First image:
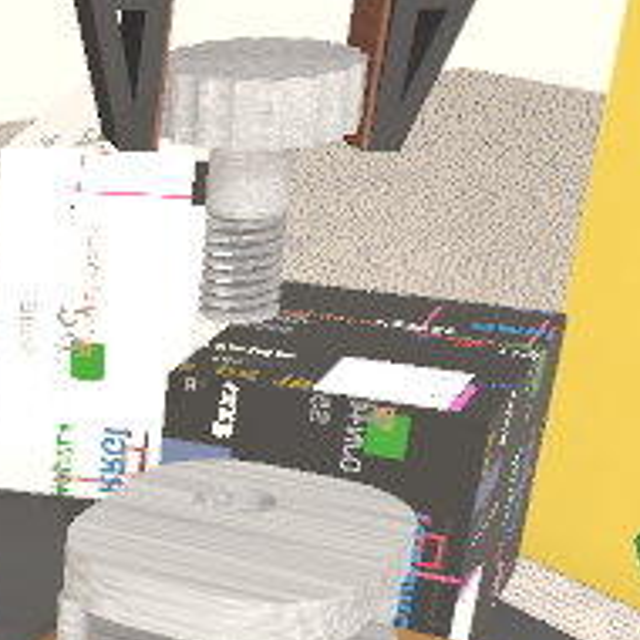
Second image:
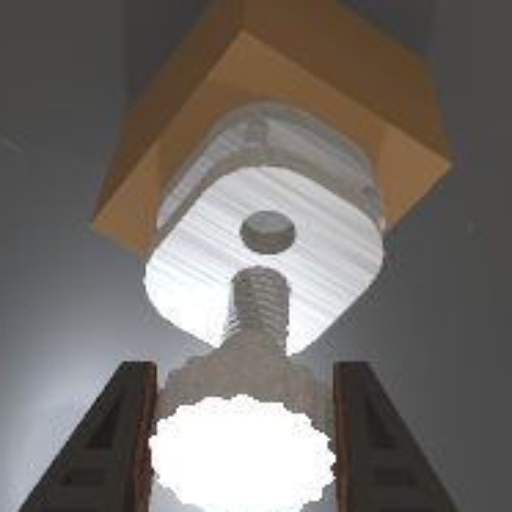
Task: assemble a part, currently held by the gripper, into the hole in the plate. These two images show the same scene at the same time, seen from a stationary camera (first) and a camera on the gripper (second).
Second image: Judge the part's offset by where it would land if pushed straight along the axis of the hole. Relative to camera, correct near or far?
Far
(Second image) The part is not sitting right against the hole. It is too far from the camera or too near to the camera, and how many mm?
Too near to the camera, by 8.2 mm.
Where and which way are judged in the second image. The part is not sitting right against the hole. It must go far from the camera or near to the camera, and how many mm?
Far from the camera, by 8.2 mm.
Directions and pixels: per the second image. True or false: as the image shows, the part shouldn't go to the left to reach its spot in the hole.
True
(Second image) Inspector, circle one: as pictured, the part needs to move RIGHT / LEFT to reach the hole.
Right
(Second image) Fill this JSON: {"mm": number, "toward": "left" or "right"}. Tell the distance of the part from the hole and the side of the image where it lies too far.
{"mm": 0.9, "toward": "left"}
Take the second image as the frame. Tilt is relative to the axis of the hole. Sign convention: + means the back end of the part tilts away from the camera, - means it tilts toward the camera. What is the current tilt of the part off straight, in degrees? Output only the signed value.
+3
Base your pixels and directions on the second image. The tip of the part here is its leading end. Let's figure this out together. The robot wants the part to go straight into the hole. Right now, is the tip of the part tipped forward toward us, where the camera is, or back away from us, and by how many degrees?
Forward toward us, 3 degrees.
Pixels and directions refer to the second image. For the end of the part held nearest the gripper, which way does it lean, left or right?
left
